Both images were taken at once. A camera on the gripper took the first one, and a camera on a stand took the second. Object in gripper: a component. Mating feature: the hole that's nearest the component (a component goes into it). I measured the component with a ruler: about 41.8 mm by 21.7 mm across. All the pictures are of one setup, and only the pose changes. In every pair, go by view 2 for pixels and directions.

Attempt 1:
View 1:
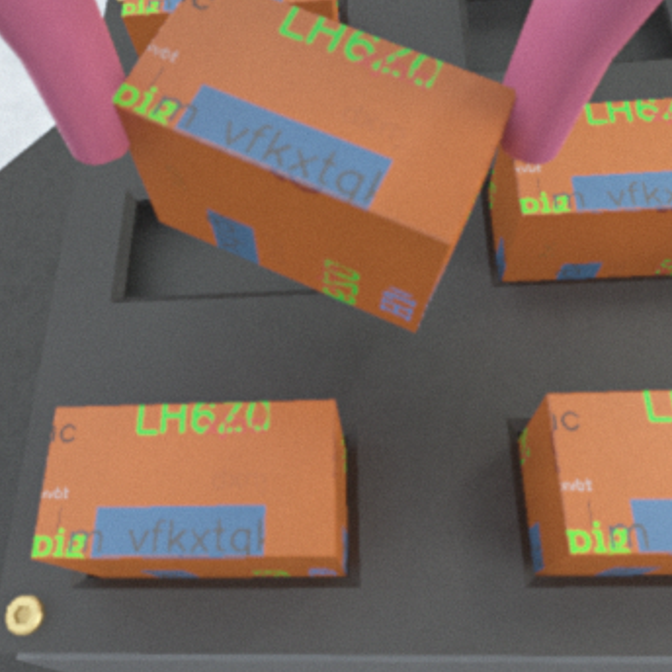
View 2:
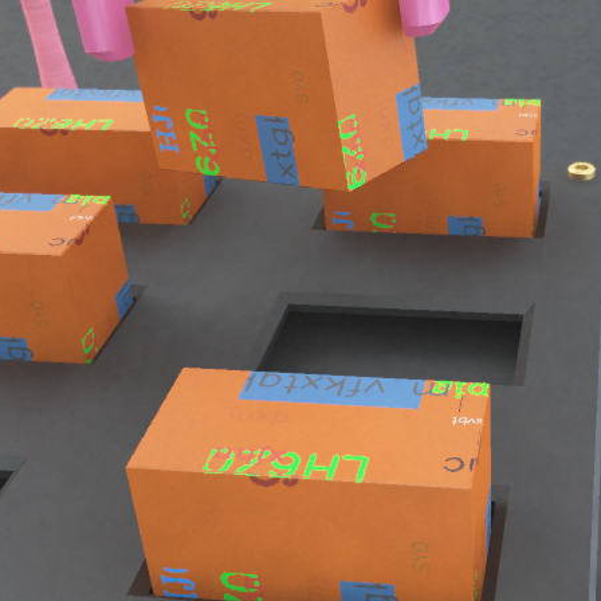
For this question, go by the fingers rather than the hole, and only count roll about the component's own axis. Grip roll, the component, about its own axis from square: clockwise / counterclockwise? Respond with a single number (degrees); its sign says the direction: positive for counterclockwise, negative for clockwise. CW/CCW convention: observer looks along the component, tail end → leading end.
-25
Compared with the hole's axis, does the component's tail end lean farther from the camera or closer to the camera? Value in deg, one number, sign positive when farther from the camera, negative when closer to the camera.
+6
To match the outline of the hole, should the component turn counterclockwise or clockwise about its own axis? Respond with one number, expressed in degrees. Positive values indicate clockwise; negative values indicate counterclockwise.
-25
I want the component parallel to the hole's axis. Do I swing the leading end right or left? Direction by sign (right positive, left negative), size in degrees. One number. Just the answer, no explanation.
-4
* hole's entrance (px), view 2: (393, 335)

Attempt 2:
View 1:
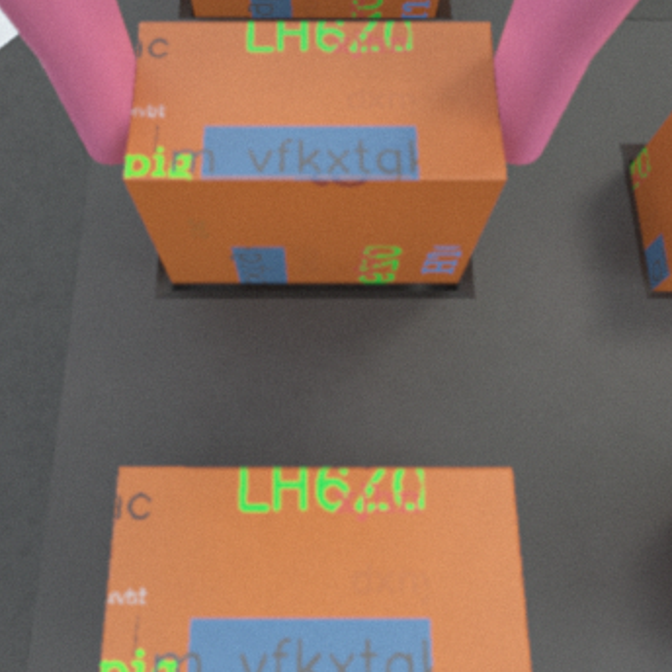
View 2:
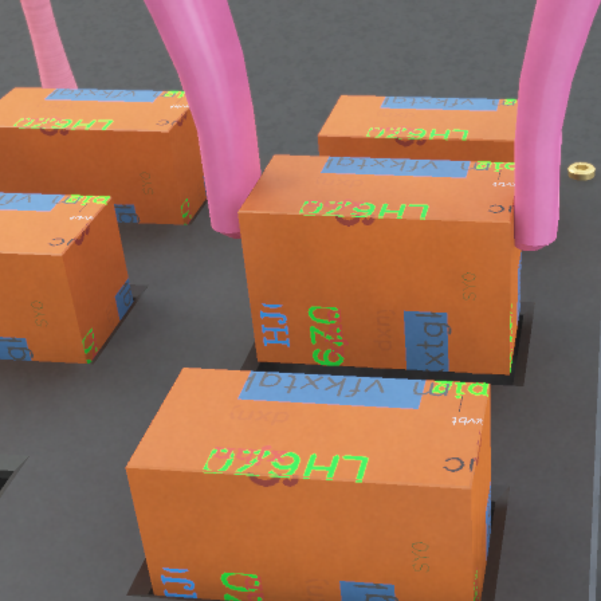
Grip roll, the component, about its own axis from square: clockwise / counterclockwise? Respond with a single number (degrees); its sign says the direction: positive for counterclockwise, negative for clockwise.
0
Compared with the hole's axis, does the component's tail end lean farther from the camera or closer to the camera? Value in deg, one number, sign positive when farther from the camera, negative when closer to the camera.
0
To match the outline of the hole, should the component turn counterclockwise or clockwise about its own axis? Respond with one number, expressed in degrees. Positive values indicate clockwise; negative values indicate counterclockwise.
0
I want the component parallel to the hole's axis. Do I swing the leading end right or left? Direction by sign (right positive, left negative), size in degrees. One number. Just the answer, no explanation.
0
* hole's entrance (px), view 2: (393, 335)

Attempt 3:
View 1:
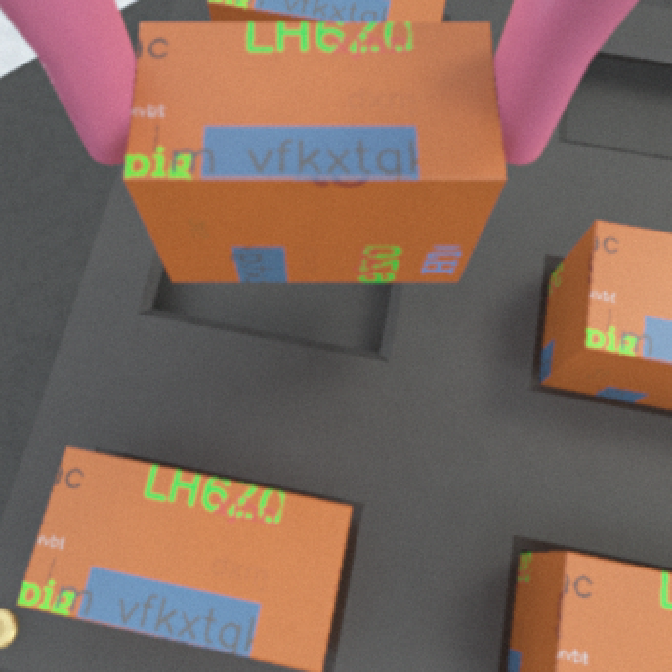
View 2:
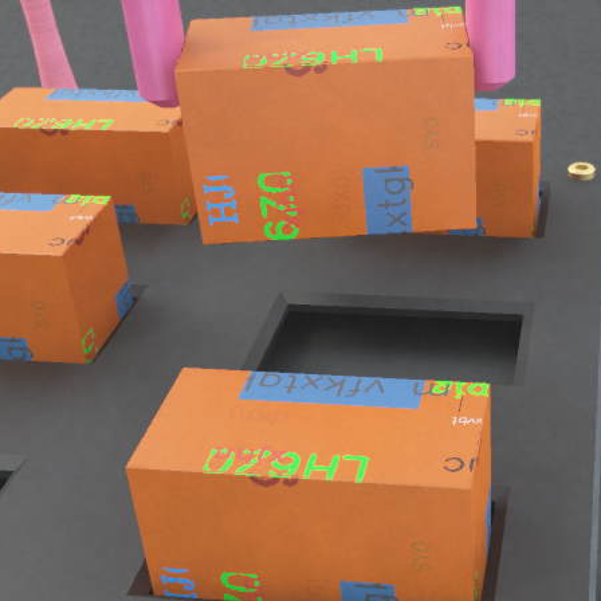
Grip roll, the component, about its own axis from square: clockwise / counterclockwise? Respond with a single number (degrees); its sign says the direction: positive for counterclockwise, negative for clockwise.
0
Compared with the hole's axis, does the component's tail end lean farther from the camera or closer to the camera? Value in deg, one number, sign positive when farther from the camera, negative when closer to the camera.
-1
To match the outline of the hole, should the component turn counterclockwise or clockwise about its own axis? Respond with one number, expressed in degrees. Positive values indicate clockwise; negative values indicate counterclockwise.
+12
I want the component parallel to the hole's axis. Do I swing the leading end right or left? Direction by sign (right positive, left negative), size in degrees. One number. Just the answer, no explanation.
0
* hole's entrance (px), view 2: (393, 335)

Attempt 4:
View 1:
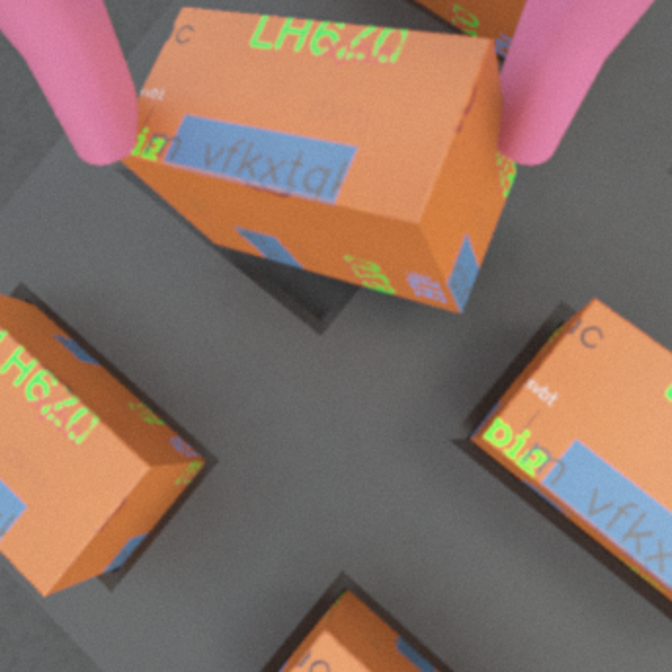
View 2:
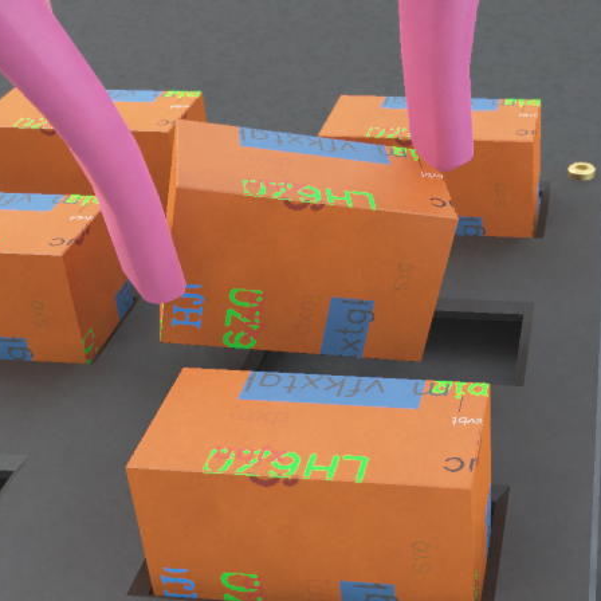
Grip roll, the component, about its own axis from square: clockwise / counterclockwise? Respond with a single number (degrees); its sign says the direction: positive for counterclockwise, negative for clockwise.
-24
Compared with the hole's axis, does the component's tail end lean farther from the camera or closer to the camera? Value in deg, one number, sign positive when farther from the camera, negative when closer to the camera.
-4
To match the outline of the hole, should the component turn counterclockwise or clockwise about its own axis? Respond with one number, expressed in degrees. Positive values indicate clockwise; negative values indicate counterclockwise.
+18
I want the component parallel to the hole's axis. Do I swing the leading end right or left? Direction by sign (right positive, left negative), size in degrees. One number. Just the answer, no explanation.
+14
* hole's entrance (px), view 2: (393, 335)

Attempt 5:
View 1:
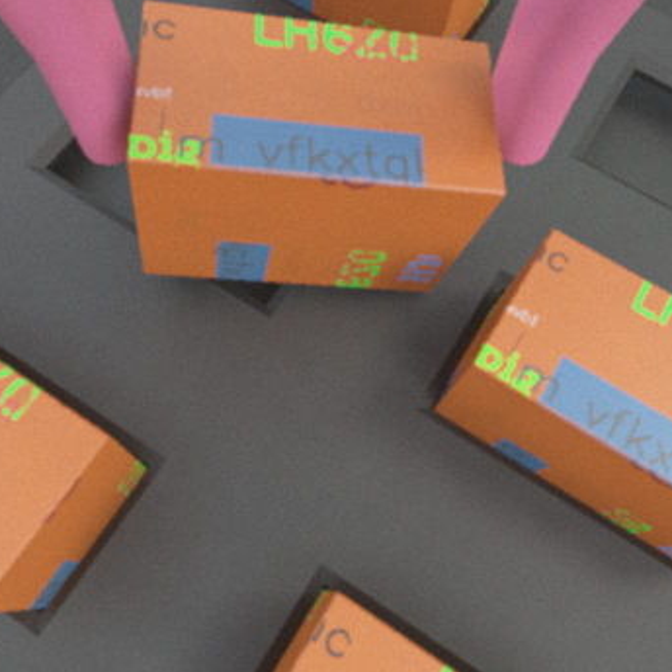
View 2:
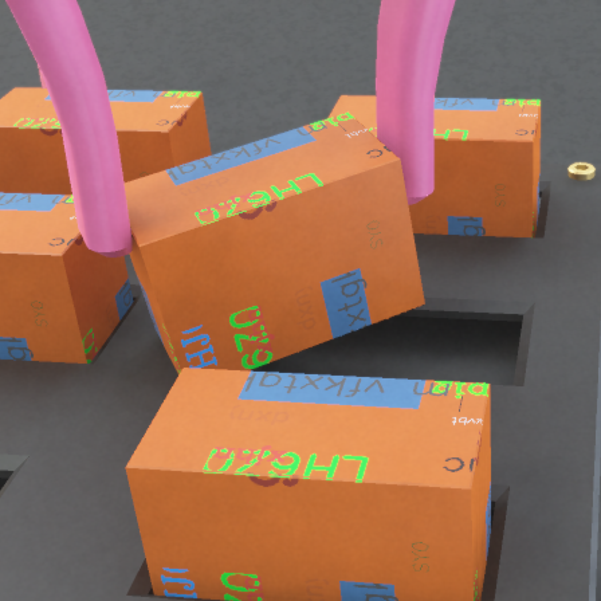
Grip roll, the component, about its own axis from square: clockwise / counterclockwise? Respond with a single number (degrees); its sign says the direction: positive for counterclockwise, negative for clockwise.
0
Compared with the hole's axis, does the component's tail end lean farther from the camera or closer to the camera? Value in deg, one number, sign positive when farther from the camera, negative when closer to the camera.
-3
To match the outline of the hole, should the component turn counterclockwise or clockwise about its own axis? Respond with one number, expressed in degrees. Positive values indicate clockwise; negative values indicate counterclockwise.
+33
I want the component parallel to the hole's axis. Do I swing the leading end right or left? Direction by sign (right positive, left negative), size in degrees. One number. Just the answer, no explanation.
-6
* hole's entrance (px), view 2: (393, 335)
